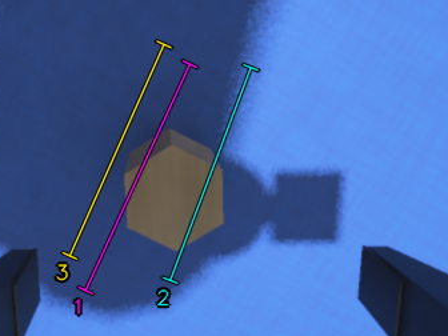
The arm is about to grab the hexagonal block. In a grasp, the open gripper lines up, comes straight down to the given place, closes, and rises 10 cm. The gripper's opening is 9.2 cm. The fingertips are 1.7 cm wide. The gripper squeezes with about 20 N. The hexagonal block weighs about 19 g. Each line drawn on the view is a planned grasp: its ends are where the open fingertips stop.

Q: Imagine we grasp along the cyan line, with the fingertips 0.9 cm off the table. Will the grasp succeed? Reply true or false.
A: true
